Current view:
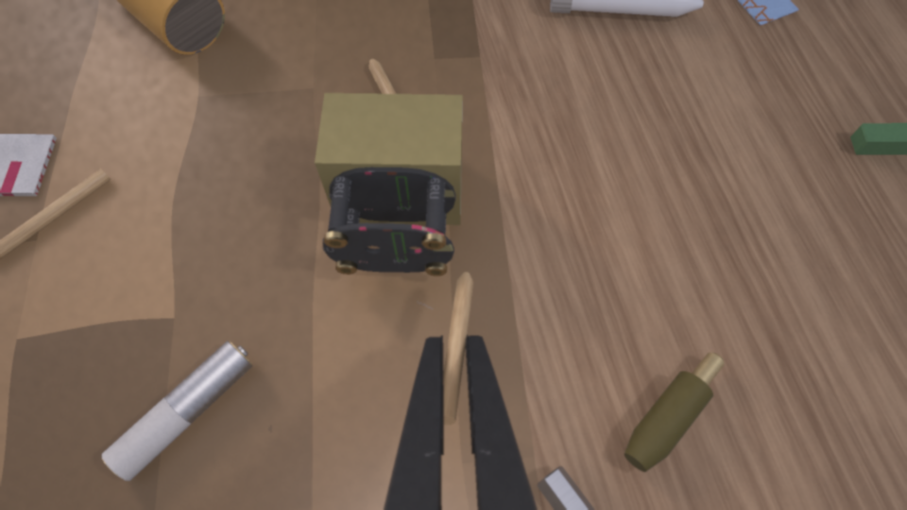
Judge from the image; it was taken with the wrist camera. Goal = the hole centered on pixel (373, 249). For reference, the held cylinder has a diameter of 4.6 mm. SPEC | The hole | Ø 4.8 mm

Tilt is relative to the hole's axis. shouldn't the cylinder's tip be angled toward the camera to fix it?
yes

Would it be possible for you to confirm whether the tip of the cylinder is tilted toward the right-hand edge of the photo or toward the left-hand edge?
It is tilted toward the right-hand edge.

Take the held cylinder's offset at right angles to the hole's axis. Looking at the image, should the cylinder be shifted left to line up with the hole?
Yes

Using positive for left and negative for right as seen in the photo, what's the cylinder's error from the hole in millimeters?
-27 mm
